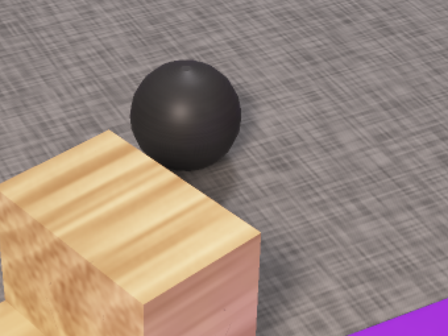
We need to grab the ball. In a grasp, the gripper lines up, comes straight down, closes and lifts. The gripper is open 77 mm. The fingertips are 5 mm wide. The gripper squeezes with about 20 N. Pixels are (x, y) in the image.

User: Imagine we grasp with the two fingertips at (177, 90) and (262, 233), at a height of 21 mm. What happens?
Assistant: A finger hits the ball on the way in.
